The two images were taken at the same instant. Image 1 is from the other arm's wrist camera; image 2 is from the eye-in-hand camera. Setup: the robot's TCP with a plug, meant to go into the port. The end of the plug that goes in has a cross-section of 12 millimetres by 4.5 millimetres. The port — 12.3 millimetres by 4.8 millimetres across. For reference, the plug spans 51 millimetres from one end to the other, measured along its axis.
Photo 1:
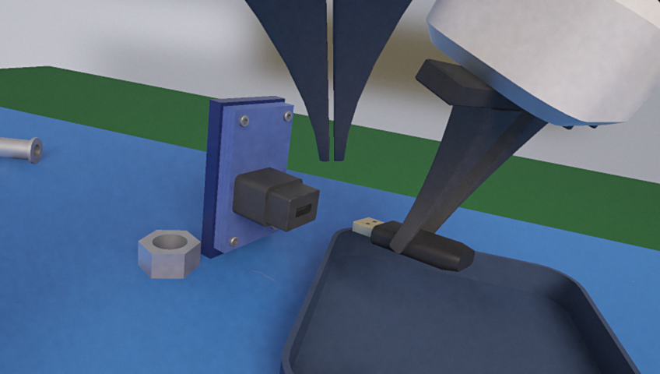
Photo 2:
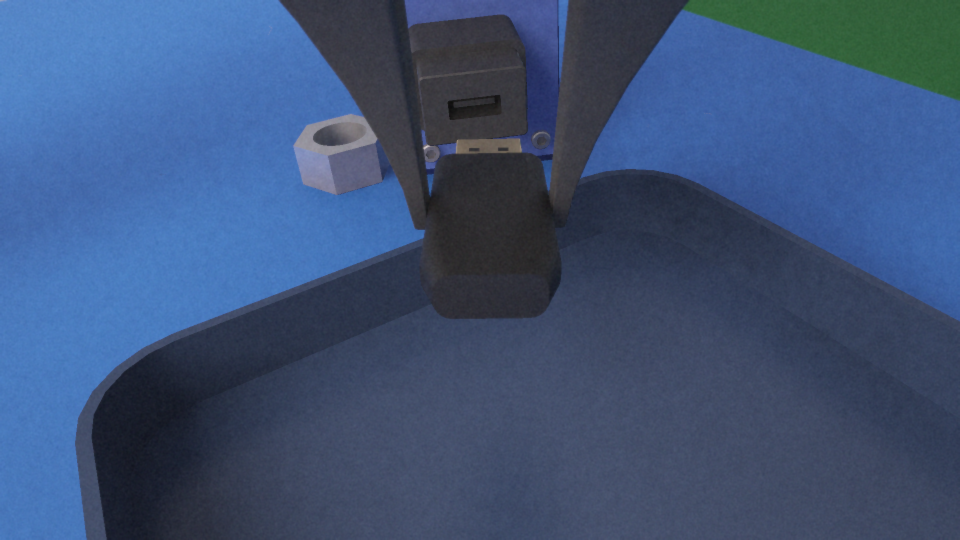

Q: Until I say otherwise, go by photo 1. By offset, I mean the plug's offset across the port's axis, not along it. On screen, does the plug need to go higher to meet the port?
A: No
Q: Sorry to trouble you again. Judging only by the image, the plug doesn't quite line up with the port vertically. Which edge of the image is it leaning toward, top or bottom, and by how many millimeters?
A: Top, 4 mm
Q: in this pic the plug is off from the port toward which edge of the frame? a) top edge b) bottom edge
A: a
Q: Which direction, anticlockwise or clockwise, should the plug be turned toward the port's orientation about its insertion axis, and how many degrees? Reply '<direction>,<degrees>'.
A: anticlockwise,4
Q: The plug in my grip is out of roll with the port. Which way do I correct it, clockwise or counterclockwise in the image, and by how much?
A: Counterclockwise, by 4°.
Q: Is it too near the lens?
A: Yes
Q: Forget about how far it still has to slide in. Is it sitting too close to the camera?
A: Yes
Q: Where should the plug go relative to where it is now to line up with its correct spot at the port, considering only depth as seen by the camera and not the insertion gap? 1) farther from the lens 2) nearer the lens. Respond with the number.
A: 1
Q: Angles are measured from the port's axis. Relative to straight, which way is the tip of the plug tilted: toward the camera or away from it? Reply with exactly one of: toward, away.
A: away
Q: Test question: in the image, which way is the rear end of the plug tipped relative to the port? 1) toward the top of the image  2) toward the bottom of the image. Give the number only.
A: 1
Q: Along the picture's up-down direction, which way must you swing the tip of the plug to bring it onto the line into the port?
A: Upward
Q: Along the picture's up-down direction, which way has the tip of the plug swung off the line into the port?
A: Downward
